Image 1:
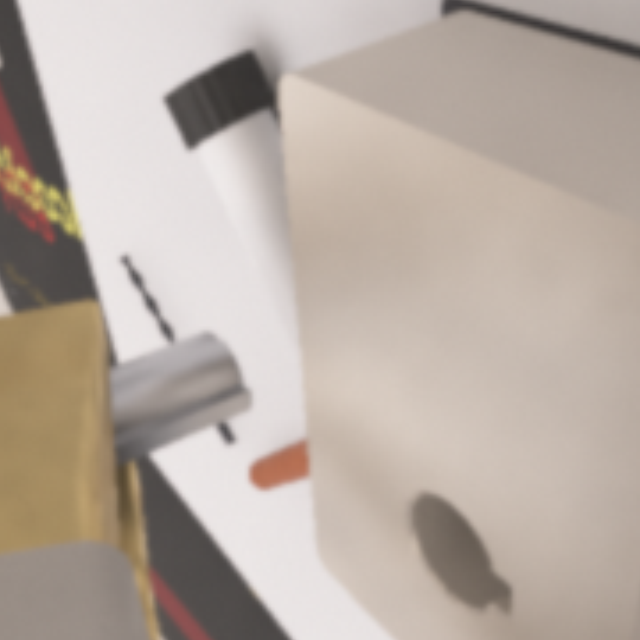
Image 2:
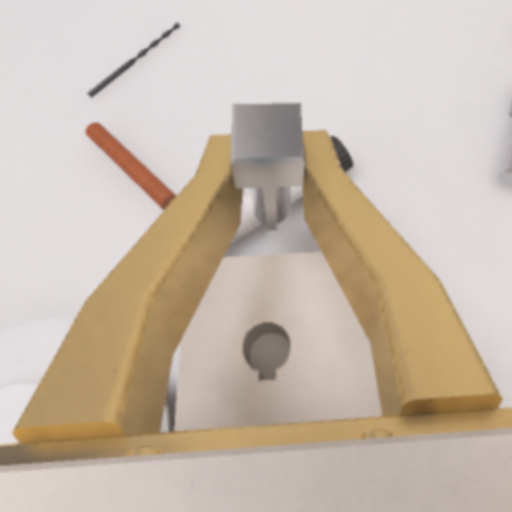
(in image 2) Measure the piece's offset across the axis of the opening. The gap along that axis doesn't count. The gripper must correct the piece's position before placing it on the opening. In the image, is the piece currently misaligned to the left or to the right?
To the right
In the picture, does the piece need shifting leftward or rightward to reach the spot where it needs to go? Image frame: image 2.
It needs shifting leftward.
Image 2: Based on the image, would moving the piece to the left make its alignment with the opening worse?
No
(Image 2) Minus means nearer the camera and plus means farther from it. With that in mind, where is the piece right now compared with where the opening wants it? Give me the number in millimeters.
+43.2 mm
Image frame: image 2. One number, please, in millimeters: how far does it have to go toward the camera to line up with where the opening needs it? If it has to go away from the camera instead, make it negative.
+43.2 mm
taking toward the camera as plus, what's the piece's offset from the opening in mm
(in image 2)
-43.2 mm
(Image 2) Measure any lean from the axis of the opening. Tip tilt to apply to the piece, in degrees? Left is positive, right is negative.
-2.2°
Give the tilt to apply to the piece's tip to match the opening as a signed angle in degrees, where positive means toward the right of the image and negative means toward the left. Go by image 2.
+2.2°
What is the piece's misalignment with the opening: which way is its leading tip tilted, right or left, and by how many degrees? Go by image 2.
Left, 2.2 degrees
